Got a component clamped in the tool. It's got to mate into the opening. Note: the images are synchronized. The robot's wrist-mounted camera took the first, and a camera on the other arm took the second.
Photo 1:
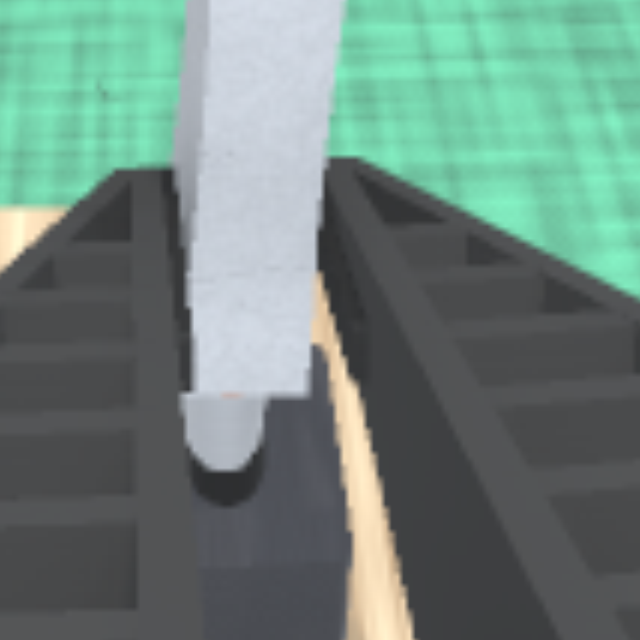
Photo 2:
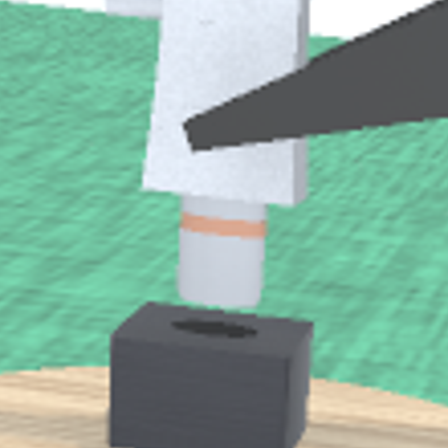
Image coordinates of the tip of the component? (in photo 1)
(220, 425)

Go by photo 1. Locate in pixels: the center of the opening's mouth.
(224, 452)

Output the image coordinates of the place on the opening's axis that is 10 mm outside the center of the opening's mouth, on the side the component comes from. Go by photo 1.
(223, 374)

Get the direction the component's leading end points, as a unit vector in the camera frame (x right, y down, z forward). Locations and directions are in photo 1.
[-0.01, 0.81, 0.58]

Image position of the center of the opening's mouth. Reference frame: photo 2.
(214, 328)

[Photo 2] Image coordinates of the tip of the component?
(218, 301)

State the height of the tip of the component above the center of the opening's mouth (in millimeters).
4.1

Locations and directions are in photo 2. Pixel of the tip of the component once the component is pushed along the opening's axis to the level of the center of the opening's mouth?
(217, 329)

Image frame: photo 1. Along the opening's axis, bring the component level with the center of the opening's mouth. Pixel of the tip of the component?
(220, 455)

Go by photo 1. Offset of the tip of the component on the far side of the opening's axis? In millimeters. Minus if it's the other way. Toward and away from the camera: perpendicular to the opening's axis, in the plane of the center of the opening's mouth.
-0.4

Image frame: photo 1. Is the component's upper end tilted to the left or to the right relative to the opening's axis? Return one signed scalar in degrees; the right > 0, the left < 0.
4

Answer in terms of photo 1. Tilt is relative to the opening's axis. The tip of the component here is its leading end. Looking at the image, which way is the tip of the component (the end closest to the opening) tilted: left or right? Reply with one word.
left
